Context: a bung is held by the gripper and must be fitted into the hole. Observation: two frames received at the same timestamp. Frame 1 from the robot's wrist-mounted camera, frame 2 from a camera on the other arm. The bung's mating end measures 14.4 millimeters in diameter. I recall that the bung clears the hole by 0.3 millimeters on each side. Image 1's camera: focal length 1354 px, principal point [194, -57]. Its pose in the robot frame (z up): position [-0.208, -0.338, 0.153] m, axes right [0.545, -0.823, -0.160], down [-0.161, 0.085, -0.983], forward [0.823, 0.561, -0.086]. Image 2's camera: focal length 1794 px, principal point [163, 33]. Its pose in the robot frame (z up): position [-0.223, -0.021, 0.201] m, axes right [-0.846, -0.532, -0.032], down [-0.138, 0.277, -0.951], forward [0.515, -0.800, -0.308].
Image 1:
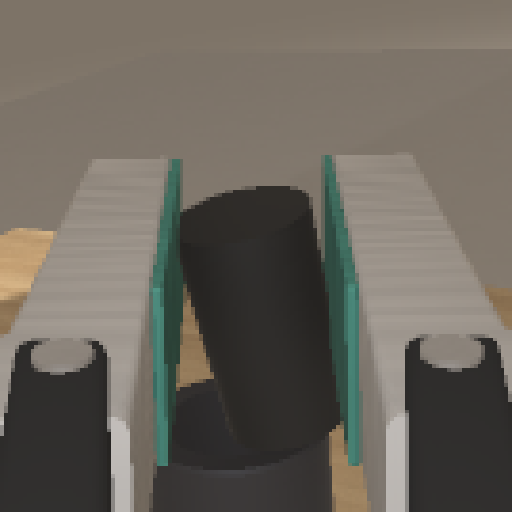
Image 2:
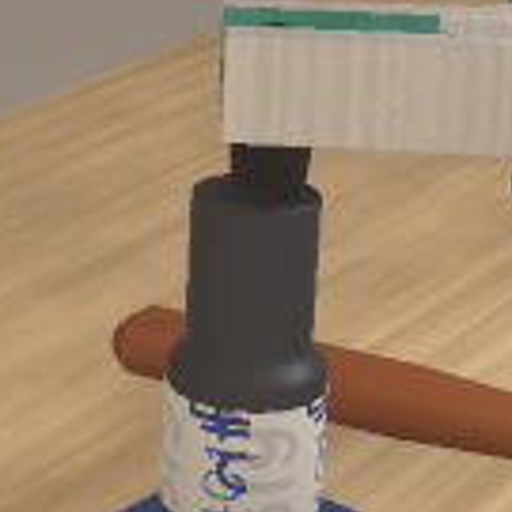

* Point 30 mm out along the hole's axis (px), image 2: [266, 11]
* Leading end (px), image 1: [287, 417]
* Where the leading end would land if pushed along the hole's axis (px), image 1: [288, 427]
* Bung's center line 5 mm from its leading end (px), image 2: [270, 147]

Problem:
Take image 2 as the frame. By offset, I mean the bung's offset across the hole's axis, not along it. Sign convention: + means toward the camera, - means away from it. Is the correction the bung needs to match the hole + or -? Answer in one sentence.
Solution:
The correction is +.
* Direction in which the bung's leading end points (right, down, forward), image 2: [-0.04, 0.93, 0.36]
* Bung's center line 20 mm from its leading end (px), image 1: [248, 248]

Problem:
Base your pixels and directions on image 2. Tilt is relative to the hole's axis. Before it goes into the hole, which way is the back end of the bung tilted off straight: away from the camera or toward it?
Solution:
The back end is tilted 8.3° toward the camera.

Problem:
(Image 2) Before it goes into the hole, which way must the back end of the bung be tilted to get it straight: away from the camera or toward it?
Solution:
The back end must be tilted 8.3° away from the camera.
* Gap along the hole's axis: 1.1 mm
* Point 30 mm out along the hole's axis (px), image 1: [213, 162]
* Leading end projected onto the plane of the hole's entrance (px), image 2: [267, 180]
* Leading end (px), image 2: [268, 174]
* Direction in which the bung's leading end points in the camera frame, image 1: [0.22, 0.96, 0.16]

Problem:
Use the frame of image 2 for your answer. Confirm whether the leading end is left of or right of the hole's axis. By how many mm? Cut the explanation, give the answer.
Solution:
Right, 1.7 mm

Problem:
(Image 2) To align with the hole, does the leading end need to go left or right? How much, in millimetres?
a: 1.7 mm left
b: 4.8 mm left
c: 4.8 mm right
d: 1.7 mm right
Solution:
a
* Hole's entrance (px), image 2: [256, 191]

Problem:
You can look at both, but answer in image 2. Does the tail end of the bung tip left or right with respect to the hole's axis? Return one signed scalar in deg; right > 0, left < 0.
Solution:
0.6
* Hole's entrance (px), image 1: [232, 420]

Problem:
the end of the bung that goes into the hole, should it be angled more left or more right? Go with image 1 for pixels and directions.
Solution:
left

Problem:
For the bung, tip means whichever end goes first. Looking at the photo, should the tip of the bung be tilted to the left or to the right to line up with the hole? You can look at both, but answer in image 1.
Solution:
To the left.
